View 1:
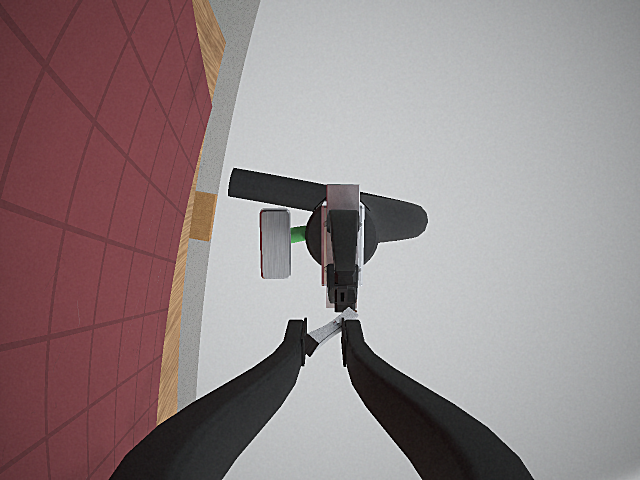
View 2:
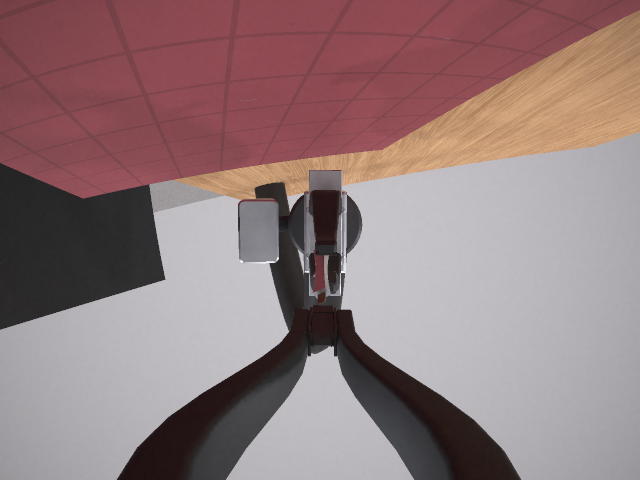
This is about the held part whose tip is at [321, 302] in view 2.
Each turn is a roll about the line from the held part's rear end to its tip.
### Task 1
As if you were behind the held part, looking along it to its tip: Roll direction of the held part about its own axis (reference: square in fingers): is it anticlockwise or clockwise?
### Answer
clockwise
